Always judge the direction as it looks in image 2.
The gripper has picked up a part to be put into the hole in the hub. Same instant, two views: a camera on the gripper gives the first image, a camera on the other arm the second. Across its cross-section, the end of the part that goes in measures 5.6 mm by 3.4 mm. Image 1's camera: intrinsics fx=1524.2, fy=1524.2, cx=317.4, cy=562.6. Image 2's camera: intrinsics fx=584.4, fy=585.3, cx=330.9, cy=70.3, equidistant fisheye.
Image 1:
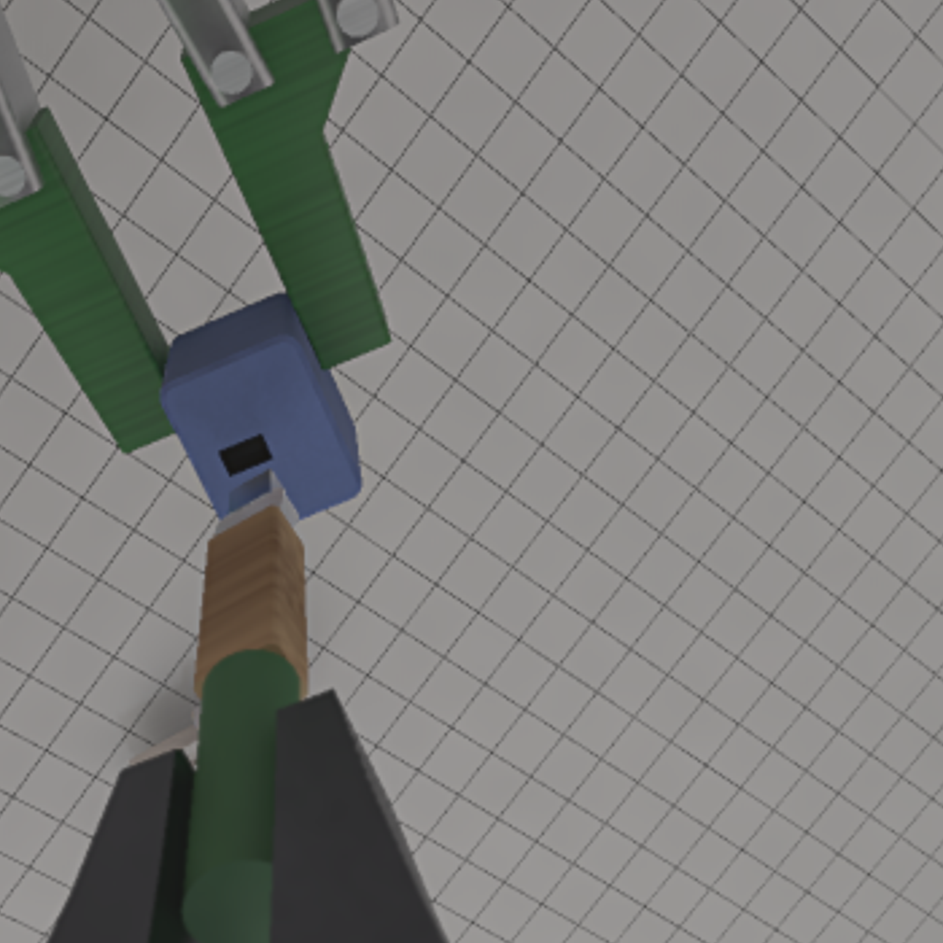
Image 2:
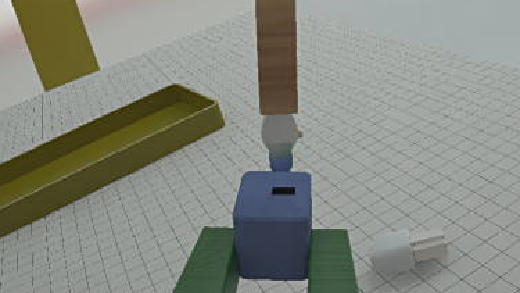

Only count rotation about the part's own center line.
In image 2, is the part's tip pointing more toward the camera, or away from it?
away
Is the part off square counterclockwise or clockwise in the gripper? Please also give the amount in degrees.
7° counterclockwise
